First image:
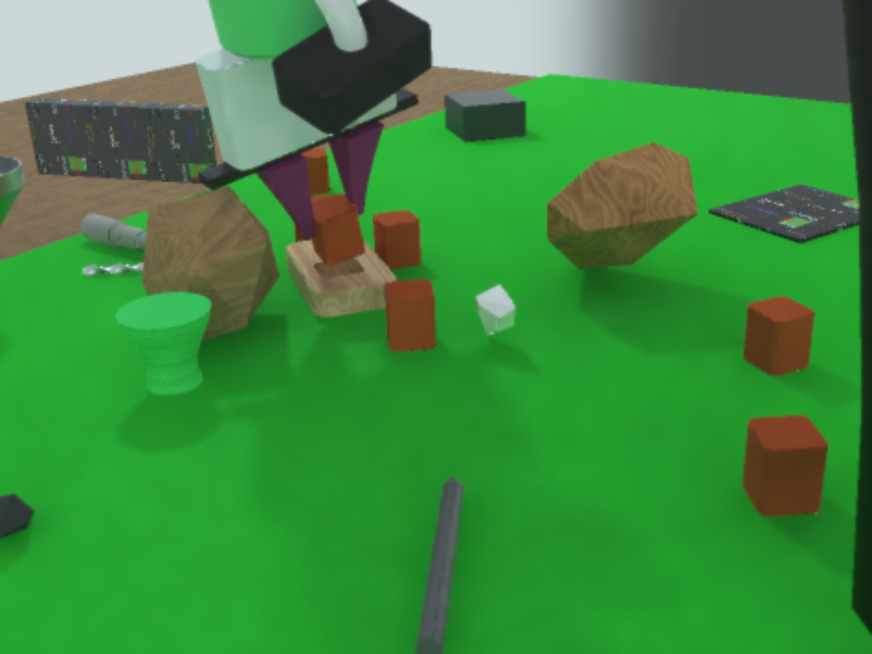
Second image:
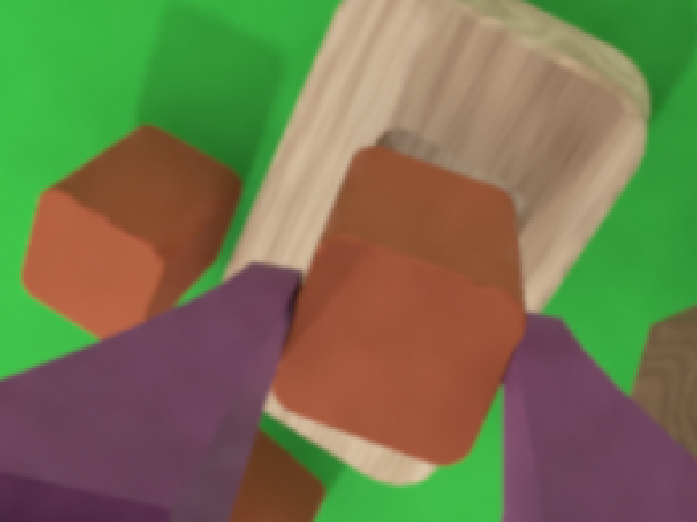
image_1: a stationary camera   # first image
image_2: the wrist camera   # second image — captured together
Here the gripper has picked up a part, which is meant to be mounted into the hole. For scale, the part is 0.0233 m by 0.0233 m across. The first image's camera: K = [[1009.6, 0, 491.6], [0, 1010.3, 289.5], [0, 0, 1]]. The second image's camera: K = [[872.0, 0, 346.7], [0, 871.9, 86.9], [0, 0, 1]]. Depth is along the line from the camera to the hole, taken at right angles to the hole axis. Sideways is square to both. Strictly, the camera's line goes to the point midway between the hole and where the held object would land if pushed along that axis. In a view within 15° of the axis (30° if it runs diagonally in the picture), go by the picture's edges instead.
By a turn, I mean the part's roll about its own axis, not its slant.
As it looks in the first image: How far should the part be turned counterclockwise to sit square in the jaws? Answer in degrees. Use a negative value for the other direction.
11
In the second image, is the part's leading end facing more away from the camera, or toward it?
Away
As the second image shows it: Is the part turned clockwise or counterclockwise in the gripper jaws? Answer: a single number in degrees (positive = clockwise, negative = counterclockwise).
11
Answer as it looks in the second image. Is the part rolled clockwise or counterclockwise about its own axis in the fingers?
Clockwise
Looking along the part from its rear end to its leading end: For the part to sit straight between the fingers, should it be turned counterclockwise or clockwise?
Counterclockwise
